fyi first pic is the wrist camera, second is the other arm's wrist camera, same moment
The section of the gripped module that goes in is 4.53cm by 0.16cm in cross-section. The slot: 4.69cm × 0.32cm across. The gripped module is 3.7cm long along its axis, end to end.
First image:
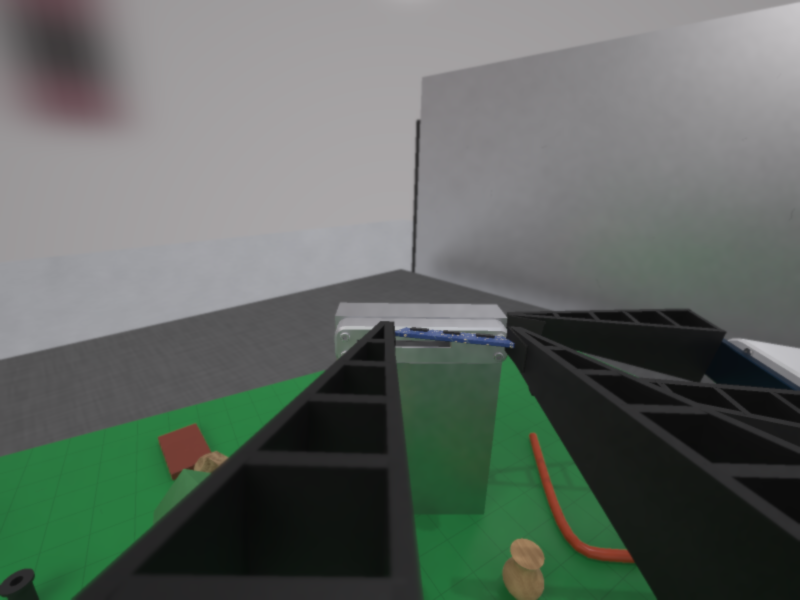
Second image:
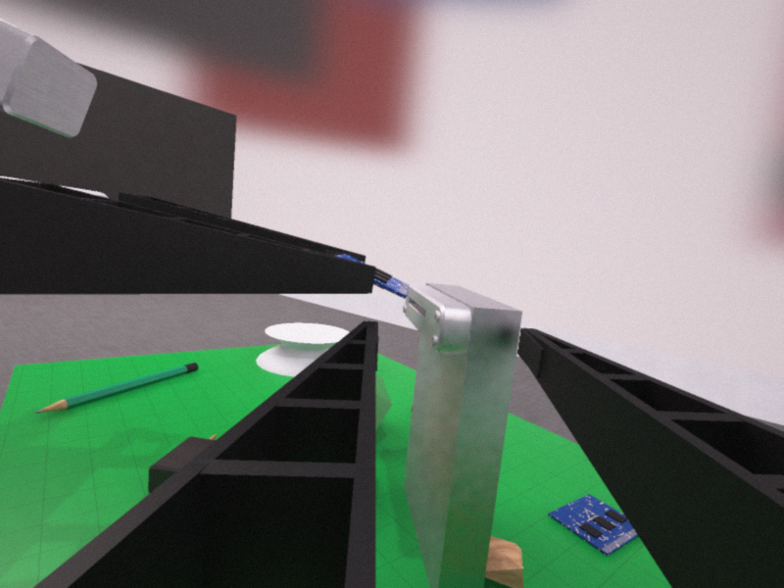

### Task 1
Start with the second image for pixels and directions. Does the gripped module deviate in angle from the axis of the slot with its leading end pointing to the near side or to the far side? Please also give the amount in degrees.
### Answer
Near side, 8°

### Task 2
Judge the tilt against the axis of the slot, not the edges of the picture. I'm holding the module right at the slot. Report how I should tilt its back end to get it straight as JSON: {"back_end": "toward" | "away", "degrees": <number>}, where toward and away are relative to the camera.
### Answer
{"back_end": "toward", "degrees": 8}

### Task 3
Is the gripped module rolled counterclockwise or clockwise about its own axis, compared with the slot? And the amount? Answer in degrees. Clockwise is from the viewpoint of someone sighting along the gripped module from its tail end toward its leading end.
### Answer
Clockwise, 2°

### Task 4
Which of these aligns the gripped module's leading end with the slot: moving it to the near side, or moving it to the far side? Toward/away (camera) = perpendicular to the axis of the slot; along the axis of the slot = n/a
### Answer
Far side

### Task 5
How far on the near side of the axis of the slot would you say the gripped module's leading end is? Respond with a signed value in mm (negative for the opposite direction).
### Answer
23.9

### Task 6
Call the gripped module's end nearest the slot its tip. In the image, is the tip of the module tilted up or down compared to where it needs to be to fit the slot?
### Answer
down

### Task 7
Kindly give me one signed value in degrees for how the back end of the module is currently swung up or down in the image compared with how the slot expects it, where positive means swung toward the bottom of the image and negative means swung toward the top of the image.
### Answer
-21°

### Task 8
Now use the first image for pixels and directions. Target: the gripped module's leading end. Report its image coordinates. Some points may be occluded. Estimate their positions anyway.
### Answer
(453, 333)

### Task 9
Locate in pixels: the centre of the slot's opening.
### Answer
(404, 343)

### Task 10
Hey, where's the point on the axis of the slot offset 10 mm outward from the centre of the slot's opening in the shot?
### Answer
(404, 353)

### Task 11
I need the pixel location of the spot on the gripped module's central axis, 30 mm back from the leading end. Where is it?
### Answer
(452, 338)

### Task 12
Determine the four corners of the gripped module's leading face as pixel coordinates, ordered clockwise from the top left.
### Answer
(406, 327), (502, 336), (501, 339), (406, 330)

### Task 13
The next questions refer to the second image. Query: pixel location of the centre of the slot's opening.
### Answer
(416, 306)

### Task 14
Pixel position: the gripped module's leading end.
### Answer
(407, 291)

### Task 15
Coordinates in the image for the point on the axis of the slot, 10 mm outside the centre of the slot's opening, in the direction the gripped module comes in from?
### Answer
(397, 305)

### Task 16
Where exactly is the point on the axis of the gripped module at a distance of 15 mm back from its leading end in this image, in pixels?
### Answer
(378, 277)

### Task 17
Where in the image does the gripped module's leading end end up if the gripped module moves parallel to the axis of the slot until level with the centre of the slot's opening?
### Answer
(427, 292)

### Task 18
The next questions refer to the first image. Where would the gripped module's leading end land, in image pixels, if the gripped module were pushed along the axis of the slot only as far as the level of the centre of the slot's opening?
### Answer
(450, 325)
